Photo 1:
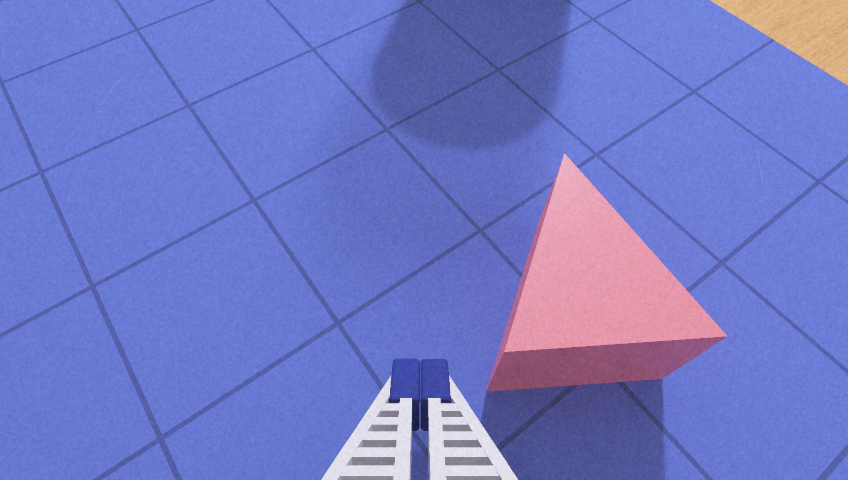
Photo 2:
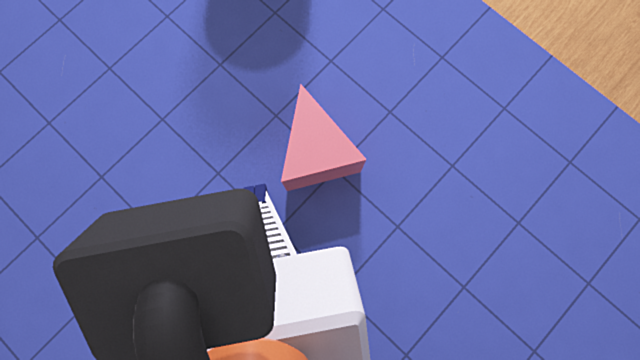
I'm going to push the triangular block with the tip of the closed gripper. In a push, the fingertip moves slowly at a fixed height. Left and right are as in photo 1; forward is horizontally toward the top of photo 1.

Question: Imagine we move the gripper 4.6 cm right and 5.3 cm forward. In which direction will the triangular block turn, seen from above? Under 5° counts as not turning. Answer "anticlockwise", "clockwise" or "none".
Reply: clockwise
